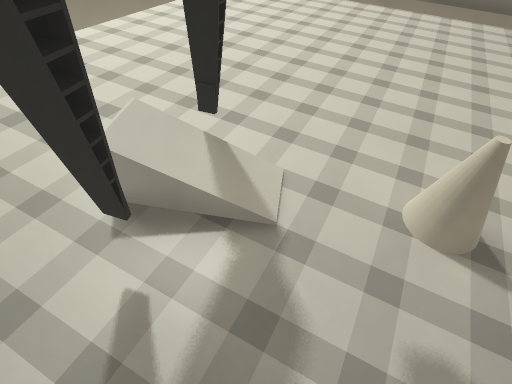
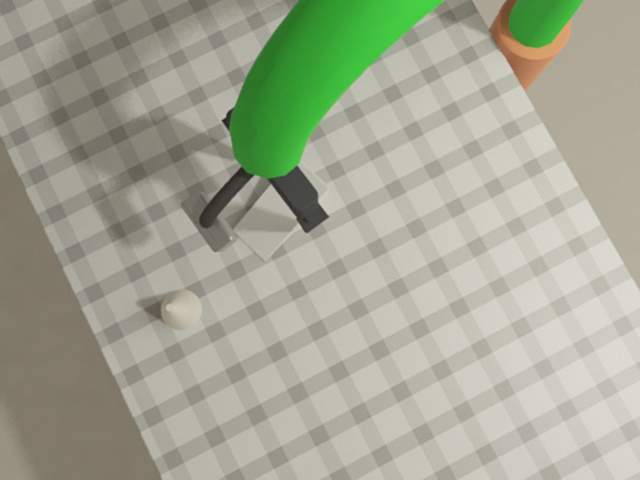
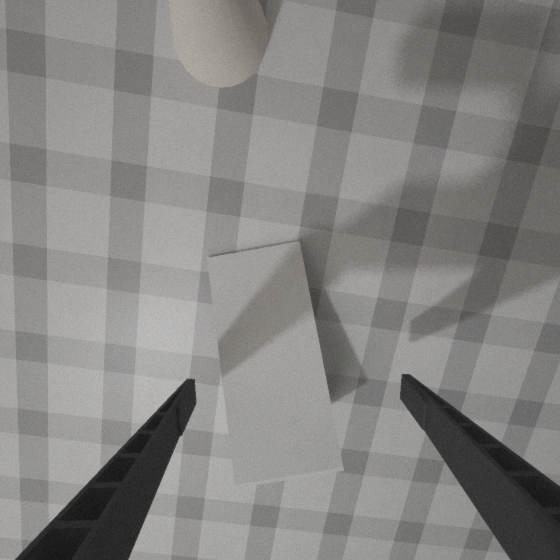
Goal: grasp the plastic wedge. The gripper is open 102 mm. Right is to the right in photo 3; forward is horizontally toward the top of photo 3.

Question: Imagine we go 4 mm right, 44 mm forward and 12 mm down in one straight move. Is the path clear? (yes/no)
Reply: yes
